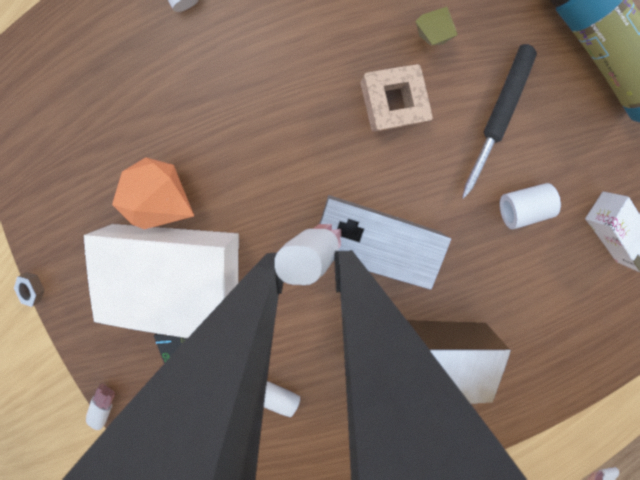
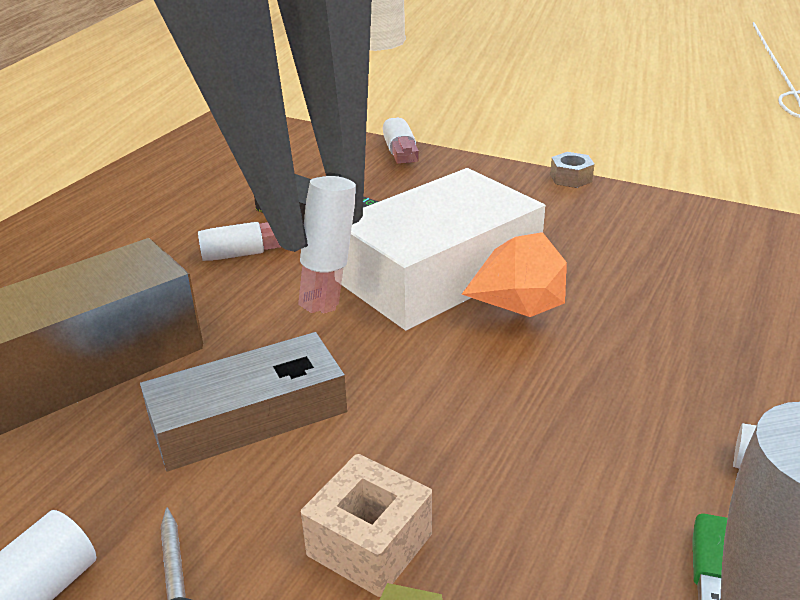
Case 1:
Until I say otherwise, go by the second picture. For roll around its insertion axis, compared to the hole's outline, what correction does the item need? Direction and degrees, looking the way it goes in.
Clockwise 20°

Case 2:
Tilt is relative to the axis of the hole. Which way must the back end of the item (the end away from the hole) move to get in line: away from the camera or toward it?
Toward it

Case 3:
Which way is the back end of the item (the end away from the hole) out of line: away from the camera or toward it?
Away from the camera

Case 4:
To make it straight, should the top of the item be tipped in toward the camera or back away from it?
It should be tipped 6 degrees in toward the camera.

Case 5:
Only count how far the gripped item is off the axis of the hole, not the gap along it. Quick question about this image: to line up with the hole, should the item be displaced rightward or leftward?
It should be displaced leftward.

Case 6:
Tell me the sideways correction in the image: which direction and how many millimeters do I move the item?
Left, 10.3 mm

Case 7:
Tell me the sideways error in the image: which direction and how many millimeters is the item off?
Right, 10.3 mm

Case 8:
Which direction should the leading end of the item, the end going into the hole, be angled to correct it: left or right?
right

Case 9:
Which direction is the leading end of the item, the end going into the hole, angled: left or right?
left

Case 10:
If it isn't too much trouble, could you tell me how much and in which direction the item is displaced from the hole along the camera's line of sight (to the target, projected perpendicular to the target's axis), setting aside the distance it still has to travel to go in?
4.3 mm away from the camera

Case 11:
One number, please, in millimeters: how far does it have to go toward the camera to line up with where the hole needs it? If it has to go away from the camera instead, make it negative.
+4.3 mm

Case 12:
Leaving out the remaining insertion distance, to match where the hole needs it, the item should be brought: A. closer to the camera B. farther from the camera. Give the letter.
A
